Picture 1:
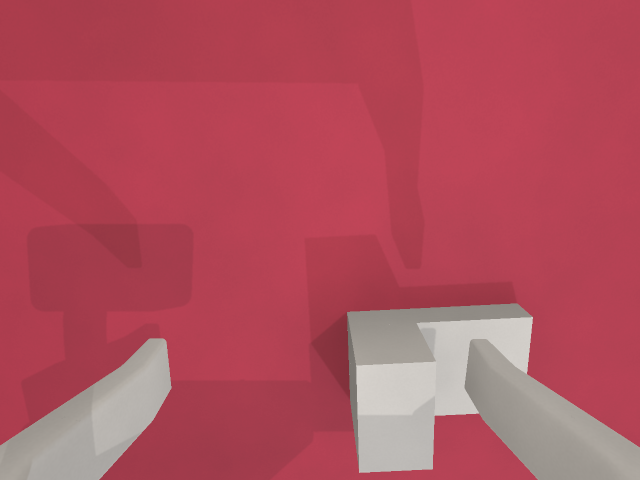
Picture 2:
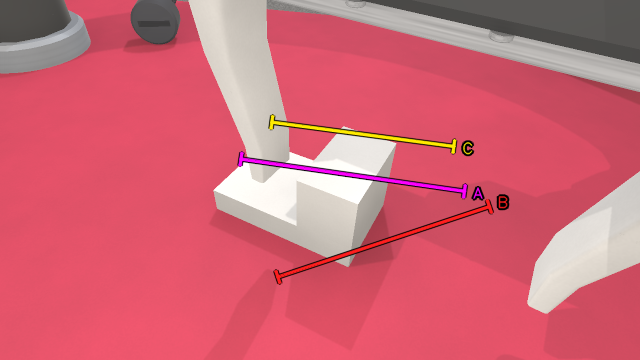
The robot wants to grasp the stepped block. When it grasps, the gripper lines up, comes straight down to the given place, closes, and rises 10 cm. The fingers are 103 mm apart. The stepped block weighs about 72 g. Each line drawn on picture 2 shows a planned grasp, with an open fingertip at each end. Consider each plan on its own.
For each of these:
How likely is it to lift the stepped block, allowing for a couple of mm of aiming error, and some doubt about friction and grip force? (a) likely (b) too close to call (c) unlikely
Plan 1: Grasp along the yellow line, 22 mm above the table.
c
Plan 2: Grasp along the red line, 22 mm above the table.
c
